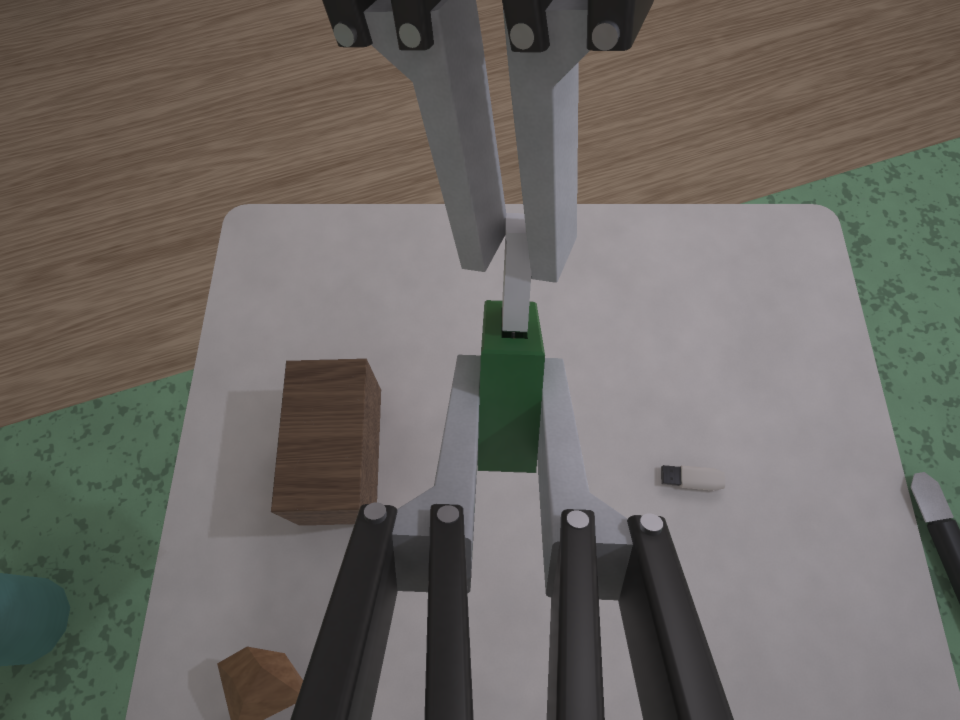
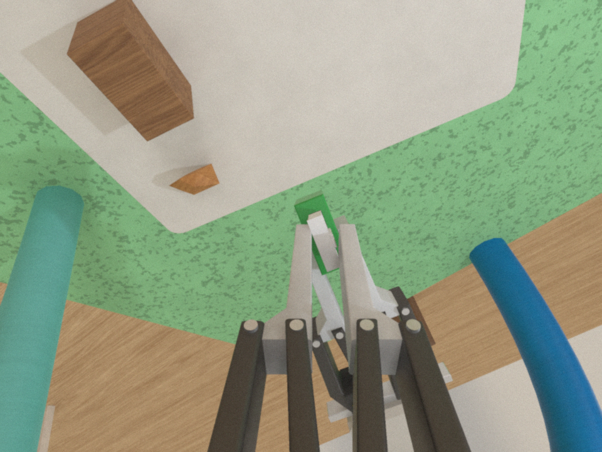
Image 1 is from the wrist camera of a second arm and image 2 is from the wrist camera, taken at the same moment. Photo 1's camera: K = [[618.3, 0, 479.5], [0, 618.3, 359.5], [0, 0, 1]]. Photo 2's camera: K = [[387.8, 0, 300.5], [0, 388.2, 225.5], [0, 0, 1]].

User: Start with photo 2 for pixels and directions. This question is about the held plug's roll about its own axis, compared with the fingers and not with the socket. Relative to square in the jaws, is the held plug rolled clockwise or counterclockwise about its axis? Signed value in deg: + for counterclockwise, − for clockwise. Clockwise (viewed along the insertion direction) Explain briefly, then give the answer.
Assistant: Across its leading end, its midline runs from (316, 236) to (328, 231)
Square in the fingers, that would run from (316, 233) to (329, 233)
So it's rolled about 21° counterclockwise
Answer: 21
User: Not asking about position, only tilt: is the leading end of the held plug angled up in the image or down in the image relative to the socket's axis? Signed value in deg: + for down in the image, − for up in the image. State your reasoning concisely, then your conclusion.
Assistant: Leading end at (322, 233)
20 mm back along its center line: (324, 241)
If it were straight, that would be at (323, 241)
The difference has a component of 0.0 px up in the image
At about 2.08 px/mm, that's 0.0 / 2.08 = 0.0 mm
Its rear end leans asin(0.0 / 20) = 0° that way
Answer: 0
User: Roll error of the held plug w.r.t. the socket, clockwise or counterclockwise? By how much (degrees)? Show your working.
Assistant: Across its leading end, its midline runs from (316, 236) to (328, 231)
Matched to the socket, that would run from (316, 236) to (328, 231)
So it's rolled about 0°
Answer: 0°
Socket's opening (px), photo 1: (513, 322)
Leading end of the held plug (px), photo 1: (514, 316)
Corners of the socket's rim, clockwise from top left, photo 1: (501, 307), (524, 308), (527, 338), (501, 337)
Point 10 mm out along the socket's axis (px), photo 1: (515, 288)
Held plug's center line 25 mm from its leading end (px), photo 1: (518, 229)
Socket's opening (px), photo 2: (322, 233)
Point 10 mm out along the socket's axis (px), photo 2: (323, 237)
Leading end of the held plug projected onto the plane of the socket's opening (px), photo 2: (322, 233)
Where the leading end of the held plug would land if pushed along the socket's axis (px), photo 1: (513, 322)
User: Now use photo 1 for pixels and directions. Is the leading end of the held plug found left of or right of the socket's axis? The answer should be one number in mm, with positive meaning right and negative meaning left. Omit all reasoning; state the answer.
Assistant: 0.0
